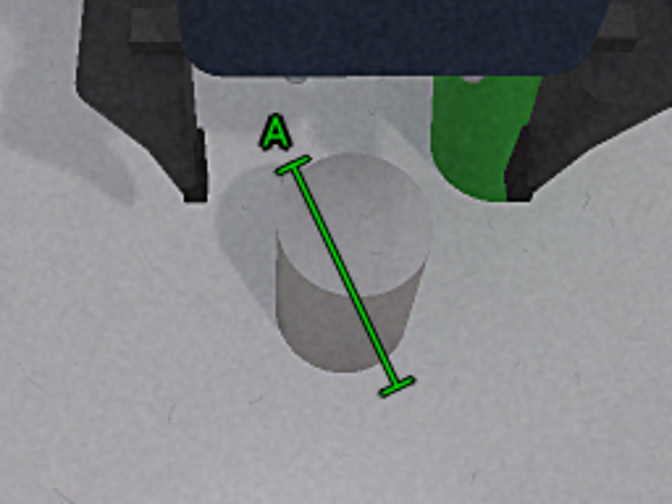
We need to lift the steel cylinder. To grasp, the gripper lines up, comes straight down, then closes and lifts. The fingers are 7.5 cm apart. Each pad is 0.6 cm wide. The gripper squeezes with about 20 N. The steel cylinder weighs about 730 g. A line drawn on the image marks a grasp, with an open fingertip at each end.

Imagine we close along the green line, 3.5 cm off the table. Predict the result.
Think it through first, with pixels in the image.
Open fingertips: (293, 165) and (397, 386)
Way in: clear.
The fingers overlap it by 3.1 cm from their tips.
Width at the pads: 4.2 cm
Once gripped, the pads press on it head-on.
Weight: about 730 g
Center of mass: (347, 268), 0.2 cm horizontally from the middle of where it's gripped
The pads can hold that.
Answer: It's held firmly, and lifts cleanly.
